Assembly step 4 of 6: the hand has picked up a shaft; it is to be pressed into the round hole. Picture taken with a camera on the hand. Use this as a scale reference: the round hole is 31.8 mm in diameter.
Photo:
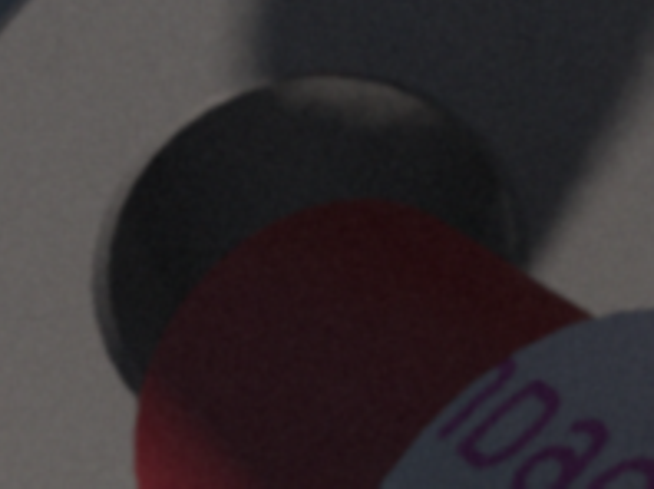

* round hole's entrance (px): (315, 273)
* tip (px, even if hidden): (318, 387)
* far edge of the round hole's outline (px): (316, 455)
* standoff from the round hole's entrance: 8 mm
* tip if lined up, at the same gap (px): (315, 325)
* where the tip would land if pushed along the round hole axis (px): (318, 332)
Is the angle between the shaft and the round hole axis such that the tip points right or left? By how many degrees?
left, 24 deg
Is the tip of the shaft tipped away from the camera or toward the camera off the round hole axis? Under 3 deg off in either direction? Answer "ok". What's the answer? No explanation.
away
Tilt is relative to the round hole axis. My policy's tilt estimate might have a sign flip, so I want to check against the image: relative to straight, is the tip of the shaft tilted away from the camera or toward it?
The tip is tilted away from the camera.
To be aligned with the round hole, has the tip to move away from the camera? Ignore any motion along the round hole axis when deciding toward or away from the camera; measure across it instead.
no
